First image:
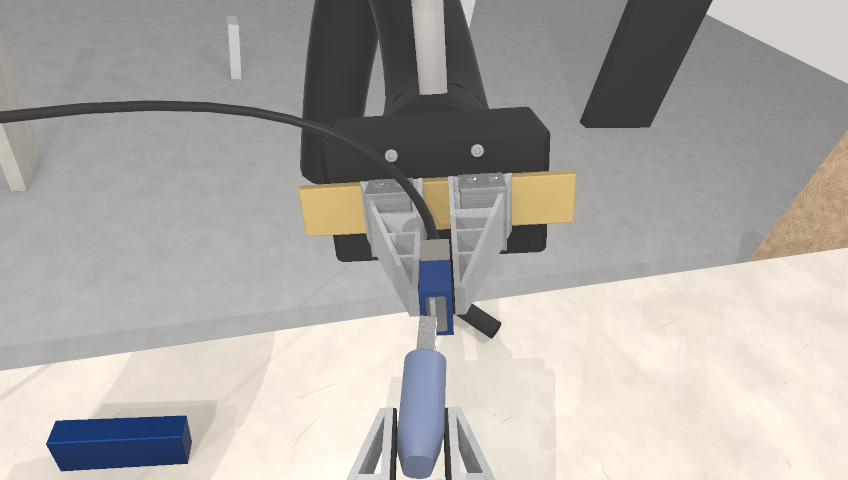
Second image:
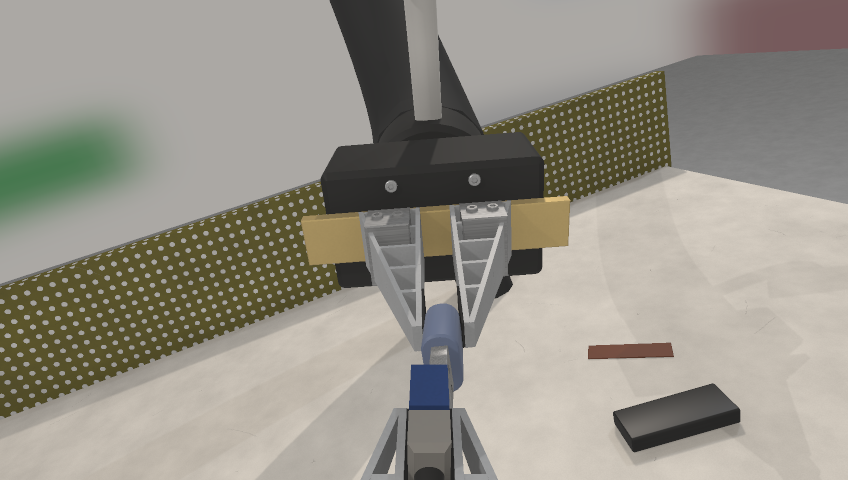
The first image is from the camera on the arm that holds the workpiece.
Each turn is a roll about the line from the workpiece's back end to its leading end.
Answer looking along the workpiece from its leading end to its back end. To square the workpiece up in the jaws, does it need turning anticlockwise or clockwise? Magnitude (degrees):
Clockwise, 4°
